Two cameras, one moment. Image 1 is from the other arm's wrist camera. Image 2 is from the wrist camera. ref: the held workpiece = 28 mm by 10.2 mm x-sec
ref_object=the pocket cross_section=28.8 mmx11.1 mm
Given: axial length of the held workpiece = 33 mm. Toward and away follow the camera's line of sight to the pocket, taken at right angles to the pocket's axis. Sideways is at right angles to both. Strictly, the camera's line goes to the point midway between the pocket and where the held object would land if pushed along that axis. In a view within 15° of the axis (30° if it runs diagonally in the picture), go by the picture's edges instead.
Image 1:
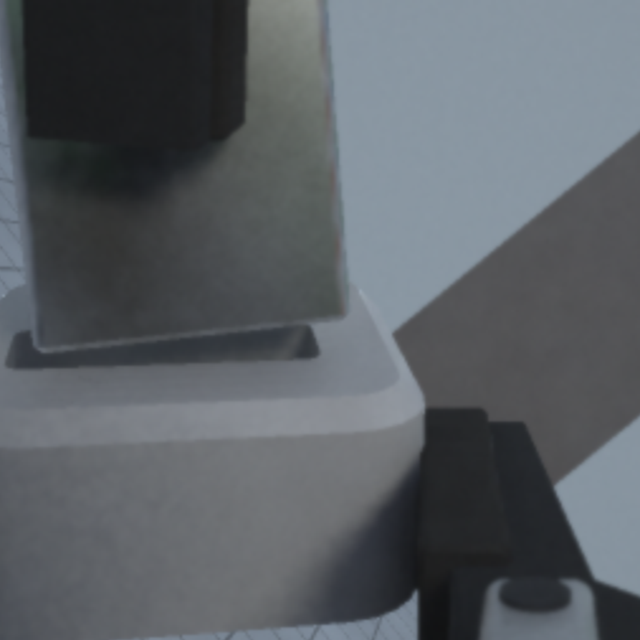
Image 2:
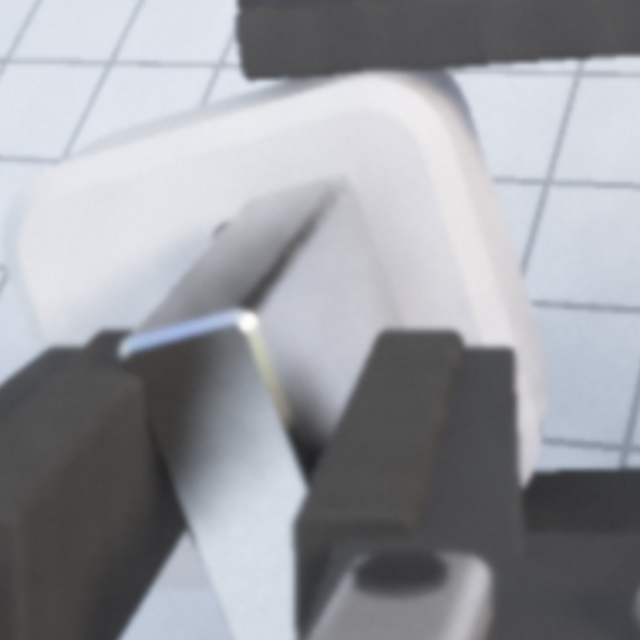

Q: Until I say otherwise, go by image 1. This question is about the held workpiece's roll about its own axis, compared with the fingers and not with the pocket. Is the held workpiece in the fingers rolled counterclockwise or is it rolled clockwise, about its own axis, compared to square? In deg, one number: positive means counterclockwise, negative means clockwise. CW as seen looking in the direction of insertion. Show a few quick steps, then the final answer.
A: Across its leading end, its midline runs from (45, 341) to (338, 309)
Square in the fingers, that would run from (55, 330) to (337, 319)
So it's rolled about 17° counterclockwise
Answer: 17
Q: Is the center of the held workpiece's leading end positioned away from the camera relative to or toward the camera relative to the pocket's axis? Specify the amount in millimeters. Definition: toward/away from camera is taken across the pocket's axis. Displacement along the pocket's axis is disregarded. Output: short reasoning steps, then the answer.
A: Image 1: leading end at (194, 324), pocket at (166, 344)
Image 2: leading end at (348, 330), pocket at (313, 360)
Let g be the gap along the axis, d the offset away from image 1's camera, and s the offset to the right in image 1
s ≈ 2.7 mm
In image 1 it looks 1.7 mm out along the axis: 0.94 g + 0.33 d = 1.7
In image 2 it looks 1.3 mm across the axis (right is positive): -0.68 d - 0.73 s = 1.3
Solving: g = 3.5 mm, d = -4.8 mm
Answer: 4.8 mm toward
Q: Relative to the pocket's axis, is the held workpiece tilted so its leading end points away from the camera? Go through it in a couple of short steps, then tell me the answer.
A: If it were straight, the held workpiece would be seen about 72° from end-on
It's seen about 77° from end-on
Its back end leans 77 - 72 = 5° away from the camera, so its leading end points toward the camera
Answer: No
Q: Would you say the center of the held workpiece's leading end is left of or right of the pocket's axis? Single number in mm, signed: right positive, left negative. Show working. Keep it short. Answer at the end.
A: Leading end at (194, 324), pocket at (166, 344)
Gap along the axis ≈ 3.5 mm
Pushed straight in, it lands at (195, 360)
Its miss has a component of 28.9 px right
Scale that way ≈ 10.81 px/mm
Offset = 28.9 / 10.81 = 2.7 mm
Answer: 2.7
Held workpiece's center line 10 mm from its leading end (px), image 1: (184, 217)
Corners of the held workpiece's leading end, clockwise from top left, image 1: (48, 329), (332, 299), (345, 320), (40, 353)
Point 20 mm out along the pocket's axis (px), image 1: (163, 138)
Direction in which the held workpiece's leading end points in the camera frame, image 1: [0.06, 0.98, 0.17]
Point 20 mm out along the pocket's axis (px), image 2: (268, 436)
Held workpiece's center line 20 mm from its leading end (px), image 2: (292, 429)
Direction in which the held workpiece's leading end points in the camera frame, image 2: [0.09, -0.26, 0.96]
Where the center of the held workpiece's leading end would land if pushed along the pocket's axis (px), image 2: (354, 319)
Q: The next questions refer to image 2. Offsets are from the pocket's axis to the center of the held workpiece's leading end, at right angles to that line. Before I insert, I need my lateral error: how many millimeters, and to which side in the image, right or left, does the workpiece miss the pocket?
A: 1.3 mm, right
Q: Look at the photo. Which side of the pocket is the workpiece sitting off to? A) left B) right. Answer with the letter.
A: B
